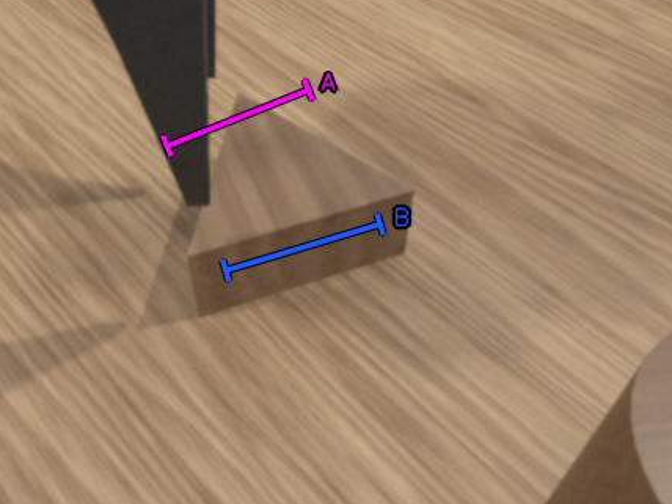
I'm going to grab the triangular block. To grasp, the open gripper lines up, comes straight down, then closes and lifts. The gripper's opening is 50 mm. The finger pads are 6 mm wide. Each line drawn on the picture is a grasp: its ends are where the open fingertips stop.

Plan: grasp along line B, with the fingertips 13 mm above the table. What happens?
A finger hits the triangular block on the way in.
